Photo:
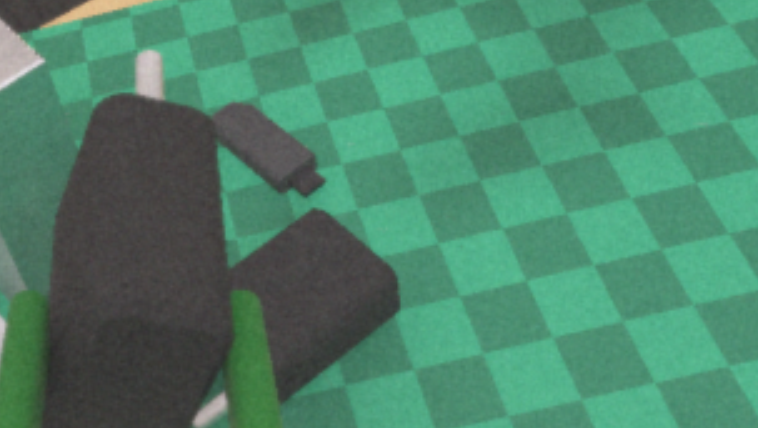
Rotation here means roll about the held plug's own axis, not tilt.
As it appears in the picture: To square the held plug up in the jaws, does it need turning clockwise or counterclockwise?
Counterclockwise
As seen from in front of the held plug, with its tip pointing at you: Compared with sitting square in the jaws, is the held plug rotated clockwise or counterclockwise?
Counterclockwise
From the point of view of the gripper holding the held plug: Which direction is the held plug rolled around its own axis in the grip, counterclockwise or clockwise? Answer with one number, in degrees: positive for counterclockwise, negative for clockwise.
-16.7
